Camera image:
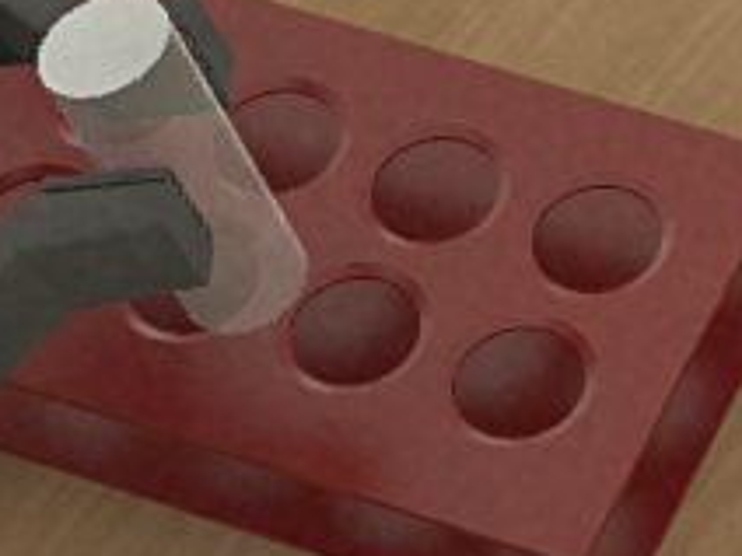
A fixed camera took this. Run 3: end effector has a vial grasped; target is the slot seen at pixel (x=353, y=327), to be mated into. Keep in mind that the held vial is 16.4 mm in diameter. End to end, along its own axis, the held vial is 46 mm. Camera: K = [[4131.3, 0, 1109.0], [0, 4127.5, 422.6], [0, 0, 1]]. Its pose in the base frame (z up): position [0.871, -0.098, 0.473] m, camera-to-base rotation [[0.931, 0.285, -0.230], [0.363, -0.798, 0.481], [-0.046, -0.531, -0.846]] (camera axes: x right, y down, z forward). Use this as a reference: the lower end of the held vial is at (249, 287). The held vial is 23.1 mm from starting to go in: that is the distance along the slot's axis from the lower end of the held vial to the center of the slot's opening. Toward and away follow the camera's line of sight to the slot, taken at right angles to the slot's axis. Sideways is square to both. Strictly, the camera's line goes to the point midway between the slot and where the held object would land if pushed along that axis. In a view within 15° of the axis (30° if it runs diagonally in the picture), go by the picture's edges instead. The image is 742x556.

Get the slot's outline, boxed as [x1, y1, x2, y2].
[286, 272, 419, 383]
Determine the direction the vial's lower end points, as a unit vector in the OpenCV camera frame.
[0.21, 0.60, 0.77]
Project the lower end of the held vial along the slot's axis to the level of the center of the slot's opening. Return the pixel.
(288, 385)
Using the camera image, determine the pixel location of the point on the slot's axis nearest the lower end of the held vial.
(316, 227)
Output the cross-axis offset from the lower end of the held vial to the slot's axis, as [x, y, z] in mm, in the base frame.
[3.9, 11.1, 0.0]
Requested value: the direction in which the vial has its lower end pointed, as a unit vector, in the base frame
[0.19, -0.03, -0.98]
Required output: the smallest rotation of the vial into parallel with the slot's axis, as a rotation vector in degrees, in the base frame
[2, 11, 0]
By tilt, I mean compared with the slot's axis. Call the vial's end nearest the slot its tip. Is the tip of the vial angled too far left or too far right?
Too far right
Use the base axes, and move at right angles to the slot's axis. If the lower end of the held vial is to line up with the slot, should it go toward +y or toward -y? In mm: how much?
+y, 11.1 mm
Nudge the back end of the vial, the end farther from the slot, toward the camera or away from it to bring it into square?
Toward the camera
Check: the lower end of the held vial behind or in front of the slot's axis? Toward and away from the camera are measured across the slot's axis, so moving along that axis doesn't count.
In front
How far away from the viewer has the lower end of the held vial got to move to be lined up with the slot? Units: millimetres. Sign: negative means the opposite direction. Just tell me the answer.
5.3
